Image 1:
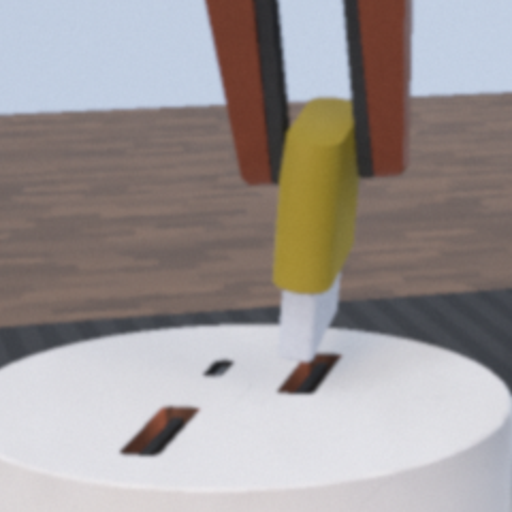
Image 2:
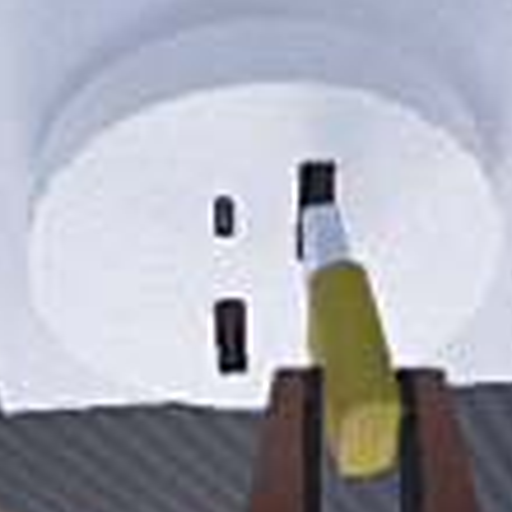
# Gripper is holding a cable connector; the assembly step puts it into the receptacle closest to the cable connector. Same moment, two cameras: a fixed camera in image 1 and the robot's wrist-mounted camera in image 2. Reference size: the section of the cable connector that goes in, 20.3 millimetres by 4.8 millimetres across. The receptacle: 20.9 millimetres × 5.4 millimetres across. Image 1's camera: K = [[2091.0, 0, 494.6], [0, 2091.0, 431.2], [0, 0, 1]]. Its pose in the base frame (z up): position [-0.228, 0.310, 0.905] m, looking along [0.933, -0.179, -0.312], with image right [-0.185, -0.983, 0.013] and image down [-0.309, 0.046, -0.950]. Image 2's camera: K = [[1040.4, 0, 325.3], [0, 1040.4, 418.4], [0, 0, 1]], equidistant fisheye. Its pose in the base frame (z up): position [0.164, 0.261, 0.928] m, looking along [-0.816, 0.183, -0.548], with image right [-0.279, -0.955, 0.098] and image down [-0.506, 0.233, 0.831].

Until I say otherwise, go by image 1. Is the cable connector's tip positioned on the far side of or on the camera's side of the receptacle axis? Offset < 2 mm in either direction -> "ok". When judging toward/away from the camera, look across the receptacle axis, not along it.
ok

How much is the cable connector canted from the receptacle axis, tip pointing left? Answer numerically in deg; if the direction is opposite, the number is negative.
+5.0

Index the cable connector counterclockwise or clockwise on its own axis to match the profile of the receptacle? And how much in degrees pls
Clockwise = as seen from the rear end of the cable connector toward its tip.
Clockwise, 1.8°

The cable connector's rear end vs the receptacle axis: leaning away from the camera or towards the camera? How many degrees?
Towards, 8.3°

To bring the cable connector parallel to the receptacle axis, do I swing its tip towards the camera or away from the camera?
Towards

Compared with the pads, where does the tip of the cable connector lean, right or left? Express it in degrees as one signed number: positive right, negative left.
-12.1

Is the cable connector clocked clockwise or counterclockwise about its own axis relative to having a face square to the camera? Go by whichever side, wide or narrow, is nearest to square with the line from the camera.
Clockwise
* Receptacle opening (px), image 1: (310, 373)
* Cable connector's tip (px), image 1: (308, 332)
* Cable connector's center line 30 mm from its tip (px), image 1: (324, 128)
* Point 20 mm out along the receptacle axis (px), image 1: (308, 235)
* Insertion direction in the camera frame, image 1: [-0.01, 0.95, 0.31]
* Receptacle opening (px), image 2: (315, 212)
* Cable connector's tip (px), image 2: (319, 248)
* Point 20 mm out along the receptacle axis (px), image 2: (329, 317)
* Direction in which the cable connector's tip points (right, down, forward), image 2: [-0.21, -0.88, 0.43]
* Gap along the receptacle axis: 6 mm
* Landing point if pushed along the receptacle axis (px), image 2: (315, 217)
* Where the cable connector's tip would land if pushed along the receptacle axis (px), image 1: (308, 374)

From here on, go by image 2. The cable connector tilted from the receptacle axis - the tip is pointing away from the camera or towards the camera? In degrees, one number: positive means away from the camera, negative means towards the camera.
-7.8

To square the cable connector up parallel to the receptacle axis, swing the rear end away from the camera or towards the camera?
Towards
